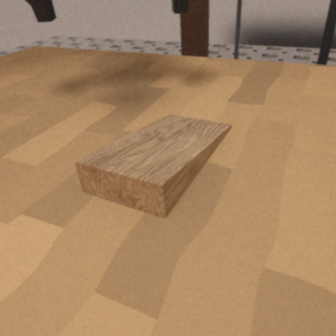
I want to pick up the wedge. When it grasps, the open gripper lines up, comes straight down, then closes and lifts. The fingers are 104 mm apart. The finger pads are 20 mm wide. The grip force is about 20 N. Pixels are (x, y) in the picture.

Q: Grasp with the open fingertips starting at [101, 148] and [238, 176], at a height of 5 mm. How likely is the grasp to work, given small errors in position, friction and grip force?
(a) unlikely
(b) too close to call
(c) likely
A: c
